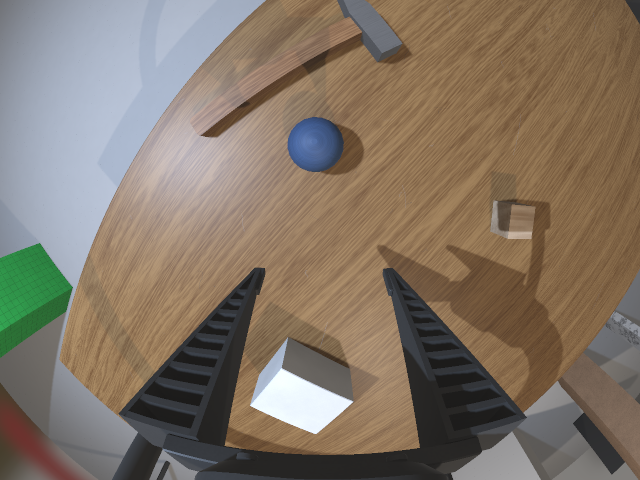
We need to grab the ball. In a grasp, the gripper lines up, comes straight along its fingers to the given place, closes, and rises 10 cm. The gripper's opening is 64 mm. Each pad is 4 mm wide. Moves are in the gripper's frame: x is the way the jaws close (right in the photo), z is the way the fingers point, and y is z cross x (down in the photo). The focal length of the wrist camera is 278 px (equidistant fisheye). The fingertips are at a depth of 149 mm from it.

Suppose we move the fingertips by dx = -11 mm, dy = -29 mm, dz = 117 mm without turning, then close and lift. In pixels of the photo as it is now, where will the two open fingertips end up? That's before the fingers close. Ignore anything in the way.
(275, 166) and (348, 165)

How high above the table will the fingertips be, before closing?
31 mm

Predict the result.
It slips out as the fingers close.
